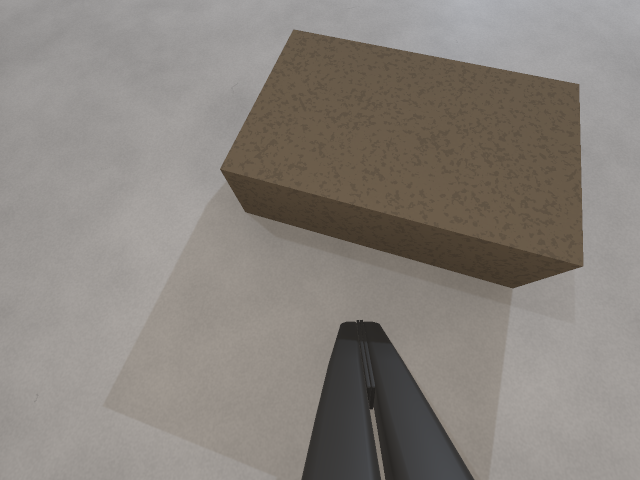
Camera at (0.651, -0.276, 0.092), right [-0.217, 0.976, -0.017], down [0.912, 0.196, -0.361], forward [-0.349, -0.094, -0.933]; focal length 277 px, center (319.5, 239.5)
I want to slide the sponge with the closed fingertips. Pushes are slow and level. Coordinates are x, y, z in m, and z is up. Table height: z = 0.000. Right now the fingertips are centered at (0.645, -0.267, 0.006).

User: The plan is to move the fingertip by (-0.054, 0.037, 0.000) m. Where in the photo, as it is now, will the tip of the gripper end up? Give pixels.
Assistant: (490, 195)

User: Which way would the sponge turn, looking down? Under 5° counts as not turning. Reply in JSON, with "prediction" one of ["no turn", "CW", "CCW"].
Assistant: {"prediction": "CCW"}
